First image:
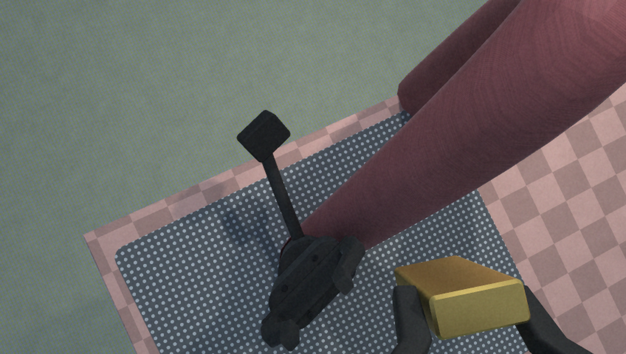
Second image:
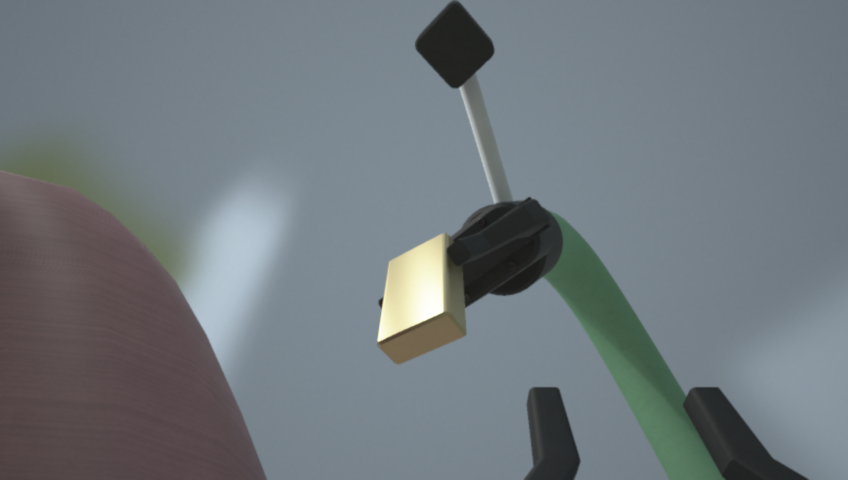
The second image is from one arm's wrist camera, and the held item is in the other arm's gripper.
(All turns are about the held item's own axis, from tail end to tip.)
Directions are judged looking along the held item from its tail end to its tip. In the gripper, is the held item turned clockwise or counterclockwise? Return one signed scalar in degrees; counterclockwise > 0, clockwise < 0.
11

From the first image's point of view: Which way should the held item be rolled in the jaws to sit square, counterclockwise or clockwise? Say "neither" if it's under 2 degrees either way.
Clockwise

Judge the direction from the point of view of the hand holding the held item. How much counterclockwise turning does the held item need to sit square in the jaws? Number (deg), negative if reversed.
-11
